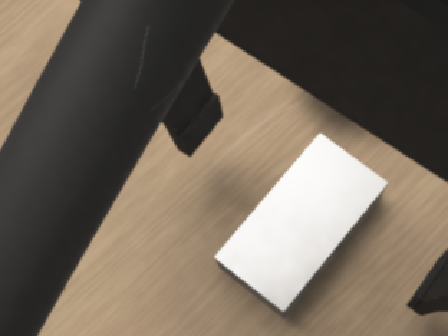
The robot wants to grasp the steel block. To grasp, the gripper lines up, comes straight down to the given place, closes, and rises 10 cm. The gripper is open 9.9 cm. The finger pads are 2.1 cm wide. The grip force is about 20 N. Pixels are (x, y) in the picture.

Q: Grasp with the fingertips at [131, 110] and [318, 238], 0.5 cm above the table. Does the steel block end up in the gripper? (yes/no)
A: no
